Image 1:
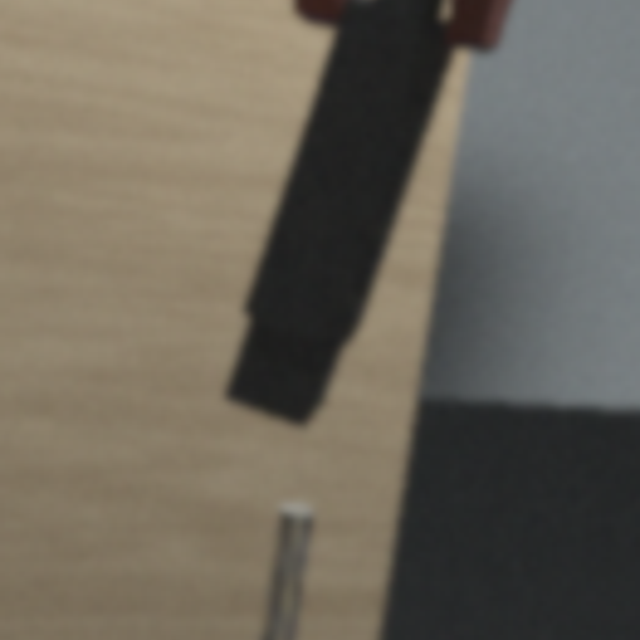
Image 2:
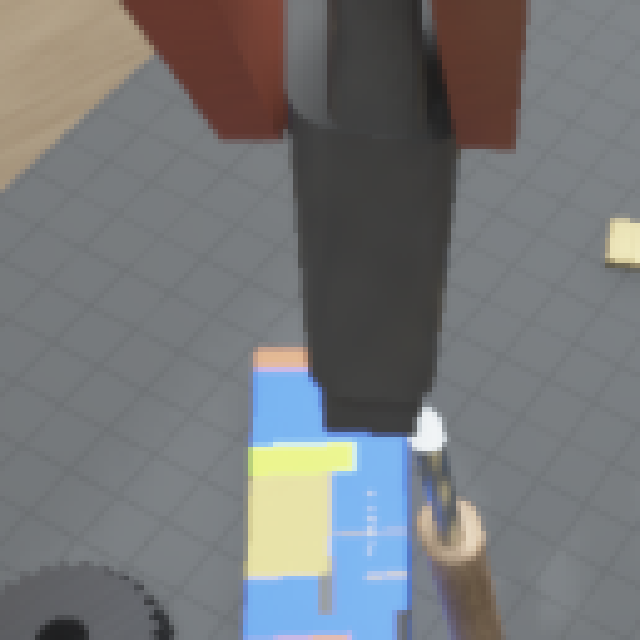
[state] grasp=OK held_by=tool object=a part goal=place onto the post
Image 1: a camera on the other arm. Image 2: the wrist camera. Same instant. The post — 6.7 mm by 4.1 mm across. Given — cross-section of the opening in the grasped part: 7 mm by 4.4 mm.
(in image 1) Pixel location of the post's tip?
(297, 508)
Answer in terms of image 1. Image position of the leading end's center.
(274, 401)
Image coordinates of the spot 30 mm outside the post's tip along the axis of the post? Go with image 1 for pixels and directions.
(333, 267)
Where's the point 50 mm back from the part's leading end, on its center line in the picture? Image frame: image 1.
(408, 5)
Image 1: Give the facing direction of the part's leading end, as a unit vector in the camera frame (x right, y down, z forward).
[-0.34, 0.91, 0.22]
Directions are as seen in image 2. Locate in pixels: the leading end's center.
(370, 385)
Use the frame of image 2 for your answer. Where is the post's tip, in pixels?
(424, 429)
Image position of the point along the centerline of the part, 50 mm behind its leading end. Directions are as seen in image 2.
(376, 41)
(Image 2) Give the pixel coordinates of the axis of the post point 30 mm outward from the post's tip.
(381, 258)
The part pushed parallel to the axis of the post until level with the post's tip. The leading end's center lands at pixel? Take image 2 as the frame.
(390, 450)
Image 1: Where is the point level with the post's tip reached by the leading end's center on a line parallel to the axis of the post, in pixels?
(258, 507)
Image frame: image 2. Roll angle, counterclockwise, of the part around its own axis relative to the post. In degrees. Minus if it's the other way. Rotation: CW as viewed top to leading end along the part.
-12
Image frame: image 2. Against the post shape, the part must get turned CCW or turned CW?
CCW
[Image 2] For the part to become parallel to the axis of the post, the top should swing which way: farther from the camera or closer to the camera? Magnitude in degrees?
Farther, 9°
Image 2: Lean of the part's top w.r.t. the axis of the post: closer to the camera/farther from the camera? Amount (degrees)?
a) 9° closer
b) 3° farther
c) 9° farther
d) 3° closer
a
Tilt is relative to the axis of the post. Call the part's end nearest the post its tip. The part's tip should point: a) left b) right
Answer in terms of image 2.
b
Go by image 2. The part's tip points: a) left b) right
a
